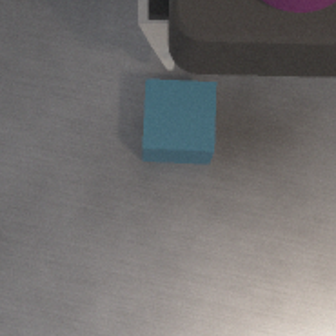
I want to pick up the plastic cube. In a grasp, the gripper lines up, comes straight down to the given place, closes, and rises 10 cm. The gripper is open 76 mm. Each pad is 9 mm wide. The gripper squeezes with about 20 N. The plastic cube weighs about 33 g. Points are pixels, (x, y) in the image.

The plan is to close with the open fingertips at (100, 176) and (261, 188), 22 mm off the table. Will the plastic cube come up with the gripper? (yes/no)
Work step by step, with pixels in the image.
Way in: clear.
Between the pads: nothing. They close 8 mm to the side of it.
Answer: no
